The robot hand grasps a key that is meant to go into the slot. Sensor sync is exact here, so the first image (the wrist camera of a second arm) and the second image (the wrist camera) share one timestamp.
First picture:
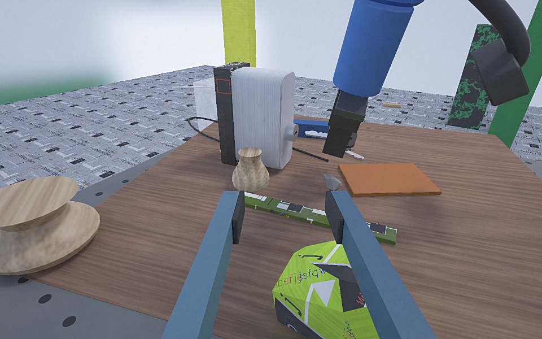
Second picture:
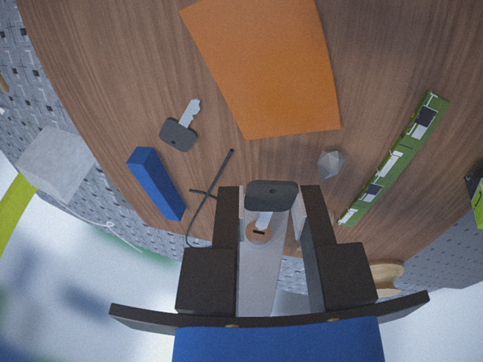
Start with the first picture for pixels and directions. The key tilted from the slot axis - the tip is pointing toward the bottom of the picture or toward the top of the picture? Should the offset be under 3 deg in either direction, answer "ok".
ok
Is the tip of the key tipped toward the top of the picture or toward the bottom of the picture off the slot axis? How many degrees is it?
0 deg
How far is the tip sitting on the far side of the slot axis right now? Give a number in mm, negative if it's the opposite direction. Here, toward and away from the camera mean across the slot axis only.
-1
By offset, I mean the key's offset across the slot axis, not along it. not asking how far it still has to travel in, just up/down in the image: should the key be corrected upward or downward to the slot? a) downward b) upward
a
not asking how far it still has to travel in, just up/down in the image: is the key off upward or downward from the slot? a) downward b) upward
b
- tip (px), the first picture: [305, 132]
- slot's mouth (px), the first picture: [295, 133]
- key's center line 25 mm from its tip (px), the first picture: [327, 136]
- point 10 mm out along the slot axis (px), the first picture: [304, 134]
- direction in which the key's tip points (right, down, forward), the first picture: [-0.92, -0.20, 0.34]
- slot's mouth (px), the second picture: [258, 232]
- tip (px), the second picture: [260, 228]
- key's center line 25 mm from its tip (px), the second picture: [265, 211]
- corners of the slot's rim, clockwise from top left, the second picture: [253, 229], [264, 231], [264, 235], [252, 232]
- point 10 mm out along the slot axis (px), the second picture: [260, 226]
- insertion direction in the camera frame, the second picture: [-0.05, 0.59, 0.81]
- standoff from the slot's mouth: 11 mm
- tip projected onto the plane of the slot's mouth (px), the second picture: [258, 235]
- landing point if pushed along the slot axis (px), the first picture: [295, 130]
